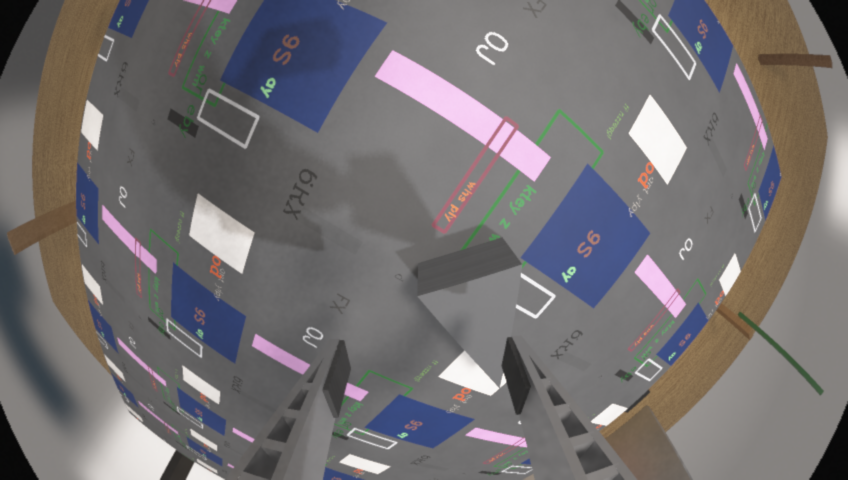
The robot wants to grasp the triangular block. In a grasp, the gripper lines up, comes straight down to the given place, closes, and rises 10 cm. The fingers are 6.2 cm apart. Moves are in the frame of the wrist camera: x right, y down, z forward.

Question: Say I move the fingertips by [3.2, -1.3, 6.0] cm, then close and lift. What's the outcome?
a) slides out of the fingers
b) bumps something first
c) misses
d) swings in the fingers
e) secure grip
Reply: b

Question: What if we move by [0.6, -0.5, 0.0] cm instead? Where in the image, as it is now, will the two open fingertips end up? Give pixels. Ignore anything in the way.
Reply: [362, 343] and [519, 338]

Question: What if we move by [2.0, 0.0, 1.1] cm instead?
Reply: [400, 347] and [539, 339]

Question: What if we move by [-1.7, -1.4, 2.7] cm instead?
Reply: [327, 305] and [455, 305]

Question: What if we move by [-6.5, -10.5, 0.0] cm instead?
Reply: [225, 117] and [343, 95]

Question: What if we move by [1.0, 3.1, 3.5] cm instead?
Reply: [386, 381] and [499, 376]

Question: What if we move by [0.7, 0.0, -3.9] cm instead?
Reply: [339, 408] and [561, 396]

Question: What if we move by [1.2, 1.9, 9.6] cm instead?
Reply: [399, 327] and [483, 325]
